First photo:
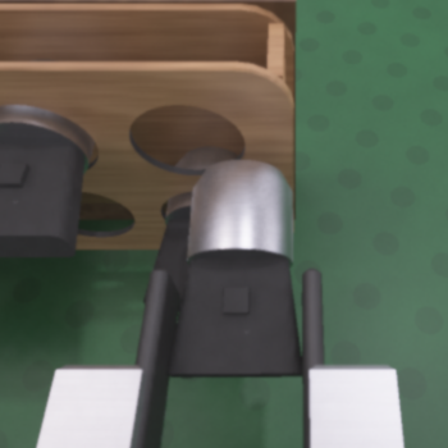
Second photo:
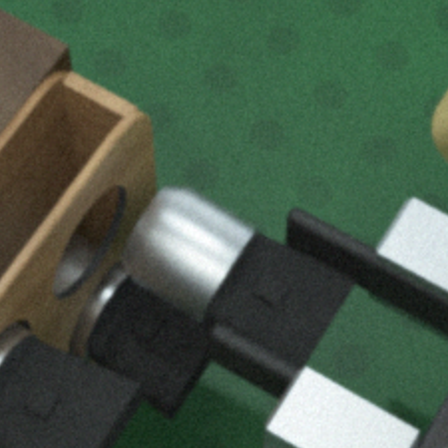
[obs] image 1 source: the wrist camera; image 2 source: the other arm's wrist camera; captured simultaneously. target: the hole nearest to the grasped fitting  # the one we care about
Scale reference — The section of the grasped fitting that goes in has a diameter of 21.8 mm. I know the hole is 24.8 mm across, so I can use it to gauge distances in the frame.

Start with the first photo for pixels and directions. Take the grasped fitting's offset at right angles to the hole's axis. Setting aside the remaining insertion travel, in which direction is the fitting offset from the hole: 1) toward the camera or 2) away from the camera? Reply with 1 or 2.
2
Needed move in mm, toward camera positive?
4.5 mm
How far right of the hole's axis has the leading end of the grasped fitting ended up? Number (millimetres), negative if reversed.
12.8
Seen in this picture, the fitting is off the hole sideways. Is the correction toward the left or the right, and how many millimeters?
Toward the left, 12.8 mm
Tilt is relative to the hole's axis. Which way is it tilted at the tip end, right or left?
left
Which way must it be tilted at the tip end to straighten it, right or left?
right
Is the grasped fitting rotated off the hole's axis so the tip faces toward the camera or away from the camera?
Toward
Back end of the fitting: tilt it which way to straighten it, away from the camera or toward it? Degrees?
Toward the camera, 8°
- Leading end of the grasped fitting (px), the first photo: (243, 177)
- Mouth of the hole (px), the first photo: (188, 143)
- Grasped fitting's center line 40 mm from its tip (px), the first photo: (236, 368)
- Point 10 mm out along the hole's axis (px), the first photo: (182, 182)
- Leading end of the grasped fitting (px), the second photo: (145, 222)
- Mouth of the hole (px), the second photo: (90, 242)
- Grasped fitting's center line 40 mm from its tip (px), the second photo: (318, 330)
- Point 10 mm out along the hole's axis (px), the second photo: (134, 267)
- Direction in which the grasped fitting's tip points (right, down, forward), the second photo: [-0.85, -0.53, 0.07]
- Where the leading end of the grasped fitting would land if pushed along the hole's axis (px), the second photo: (126, 211)
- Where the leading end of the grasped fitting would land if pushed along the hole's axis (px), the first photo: (244, 161)
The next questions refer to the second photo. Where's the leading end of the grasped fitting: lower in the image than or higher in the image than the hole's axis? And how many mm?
Higher, 8.6 mm
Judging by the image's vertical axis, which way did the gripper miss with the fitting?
Up
